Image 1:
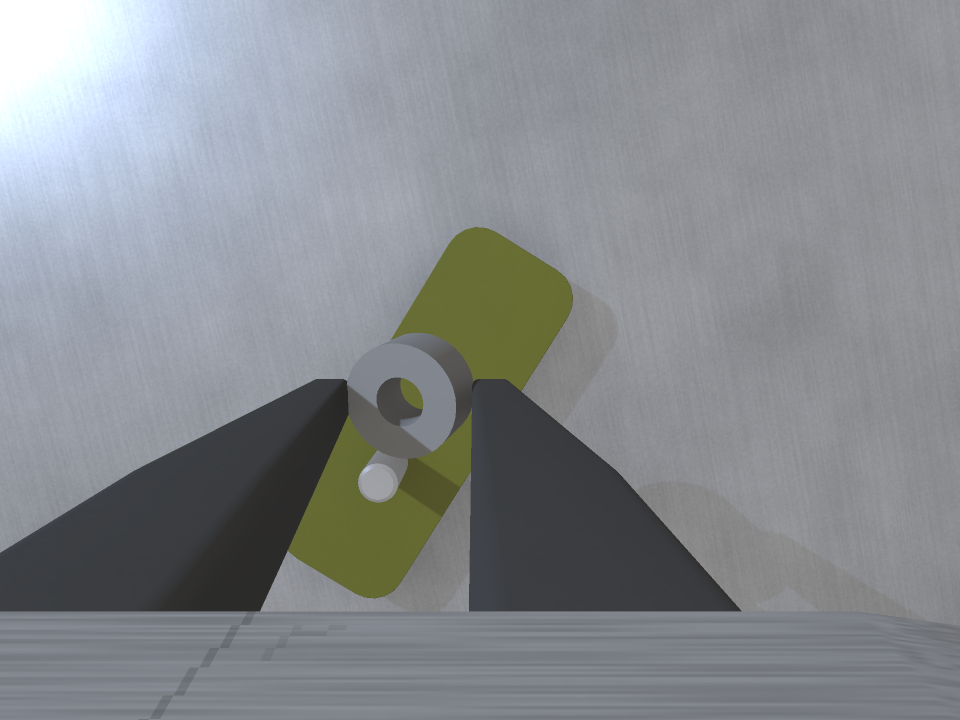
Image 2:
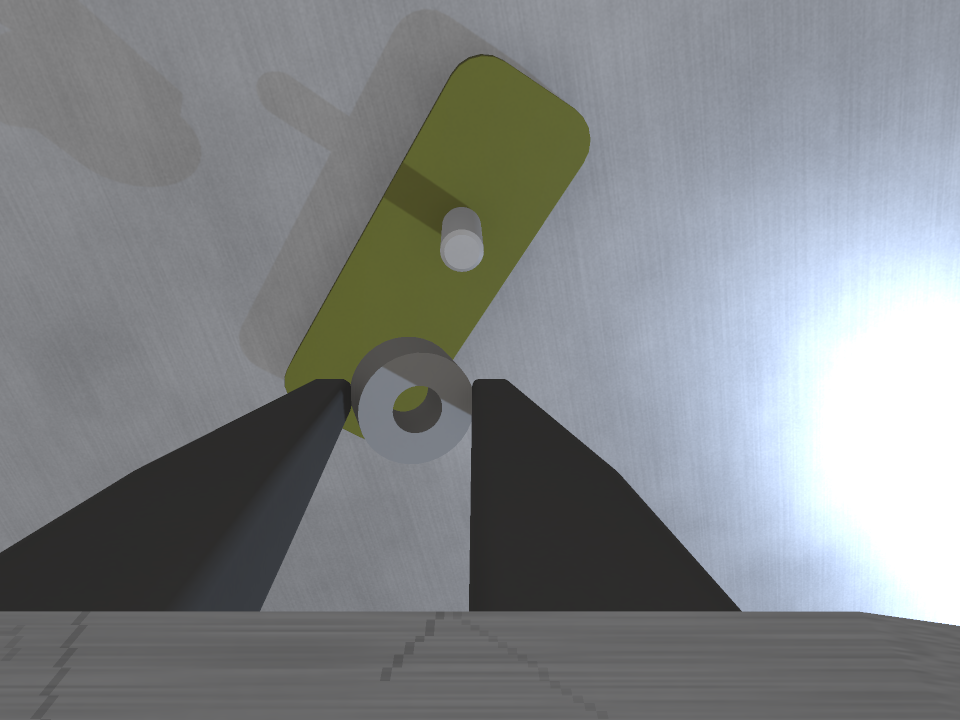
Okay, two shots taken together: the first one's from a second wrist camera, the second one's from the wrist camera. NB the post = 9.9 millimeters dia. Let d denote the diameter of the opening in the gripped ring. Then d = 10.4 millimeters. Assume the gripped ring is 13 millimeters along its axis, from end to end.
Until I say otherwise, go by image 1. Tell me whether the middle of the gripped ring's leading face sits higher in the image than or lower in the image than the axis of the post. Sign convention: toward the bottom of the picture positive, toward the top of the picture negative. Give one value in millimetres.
-26
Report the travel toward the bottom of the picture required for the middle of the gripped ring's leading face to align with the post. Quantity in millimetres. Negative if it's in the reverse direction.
+26
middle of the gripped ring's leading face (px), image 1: (422, 386)
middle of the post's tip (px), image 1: (377, 484)
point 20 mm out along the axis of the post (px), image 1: (362, 508)
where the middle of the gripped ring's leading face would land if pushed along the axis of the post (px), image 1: (428, 378)
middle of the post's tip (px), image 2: (461, 252)
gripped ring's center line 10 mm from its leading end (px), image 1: (404, 398)
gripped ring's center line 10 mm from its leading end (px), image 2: (414, 405)
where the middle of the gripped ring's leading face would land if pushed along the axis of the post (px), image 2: (409, 358)
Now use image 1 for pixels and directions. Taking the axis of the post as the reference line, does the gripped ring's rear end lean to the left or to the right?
left
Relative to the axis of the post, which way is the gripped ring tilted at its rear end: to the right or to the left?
left
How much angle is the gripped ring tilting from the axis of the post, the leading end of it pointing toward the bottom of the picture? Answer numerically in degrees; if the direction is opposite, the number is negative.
-7
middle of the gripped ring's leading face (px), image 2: (405, 389)
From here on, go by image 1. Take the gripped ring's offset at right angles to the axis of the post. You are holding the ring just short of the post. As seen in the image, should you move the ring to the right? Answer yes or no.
No
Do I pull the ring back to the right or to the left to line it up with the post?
left
